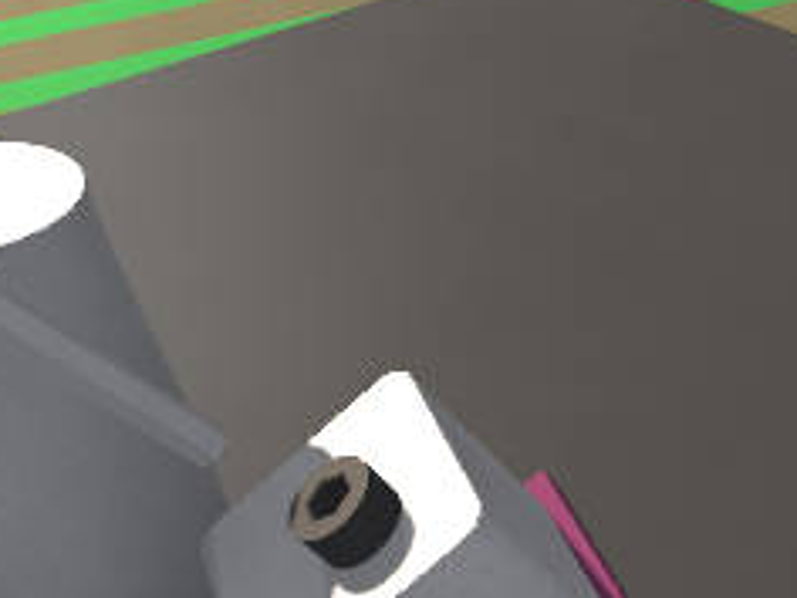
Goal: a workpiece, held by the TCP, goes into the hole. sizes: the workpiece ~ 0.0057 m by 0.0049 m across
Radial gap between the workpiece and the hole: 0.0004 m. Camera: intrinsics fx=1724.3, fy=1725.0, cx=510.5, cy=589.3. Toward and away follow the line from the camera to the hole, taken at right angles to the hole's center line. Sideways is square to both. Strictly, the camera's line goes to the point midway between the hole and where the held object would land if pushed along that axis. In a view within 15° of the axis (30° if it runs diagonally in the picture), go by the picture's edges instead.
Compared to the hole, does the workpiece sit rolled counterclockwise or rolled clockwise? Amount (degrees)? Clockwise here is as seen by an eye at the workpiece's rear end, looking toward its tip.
Can't tell exactly from this view: somewhere between 3 degrees clockwise and 29 degrees counterclockwise. I'd look again from closer, or from another side.
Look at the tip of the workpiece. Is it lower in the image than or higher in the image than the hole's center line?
Lower
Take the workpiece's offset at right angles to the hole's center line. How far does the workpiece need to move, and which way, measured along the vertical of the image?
4.5 mm toward the top
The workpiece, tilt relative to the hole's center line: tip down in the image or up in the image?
Up
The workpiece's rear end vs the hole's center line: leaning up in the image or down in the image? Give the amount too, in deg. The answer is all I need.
Down, 7 degrees
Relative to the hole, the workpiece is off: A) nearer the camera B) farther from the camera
B
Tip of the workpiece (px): (215, 449)
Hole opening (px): (327, 497)
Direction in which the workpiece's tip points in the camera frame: [0.65, 0.42, 0.63]
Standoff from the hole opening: 1.43 cm
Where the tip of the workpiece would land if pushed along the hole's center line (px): (291, 512)
